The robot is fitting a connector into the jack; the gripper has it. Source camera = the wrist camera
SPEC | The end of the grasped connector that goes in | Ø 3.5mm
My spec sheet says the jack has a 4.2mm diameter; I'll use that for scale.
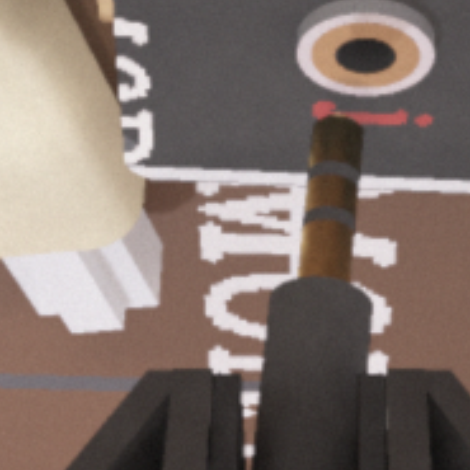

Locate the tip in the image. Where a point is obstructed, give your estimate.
[338, 124]
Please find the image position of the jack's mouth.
[365, 55]
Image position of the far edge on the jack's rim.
[364, 73]
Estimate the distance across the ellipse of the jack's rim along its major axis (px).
62 px
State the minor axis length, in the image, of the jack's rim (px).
37 px
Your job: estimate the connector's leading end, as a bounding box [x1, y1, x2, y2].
[320, 113, 356, 134]
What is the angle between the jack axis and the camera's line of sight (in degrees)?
54°
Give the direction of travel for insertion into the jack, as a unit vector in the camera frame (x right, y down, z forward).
[0.02, -0.90, 0.43]
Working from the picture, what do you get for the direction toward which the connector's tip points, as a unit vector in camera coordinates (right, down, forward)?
[0.08, -0.90, 0.44]
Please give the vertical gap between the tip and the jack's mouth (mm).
5 mm
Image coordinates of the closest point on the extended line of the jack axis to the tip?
[364, 120]
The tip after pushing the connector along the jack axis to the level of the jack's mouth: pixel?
[340, 59]
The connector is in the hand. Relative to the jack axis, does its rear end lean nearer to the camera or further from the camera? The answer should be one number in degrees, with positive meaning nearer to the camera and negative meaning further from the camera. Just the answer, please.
1
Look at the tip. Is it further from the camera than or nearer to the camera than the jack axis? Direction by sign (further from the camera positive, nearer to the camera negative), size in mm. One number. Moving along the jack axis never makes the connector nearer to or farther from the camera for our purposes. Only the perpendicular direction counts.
0
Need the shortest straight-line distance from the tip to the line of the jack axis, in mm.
2 mm
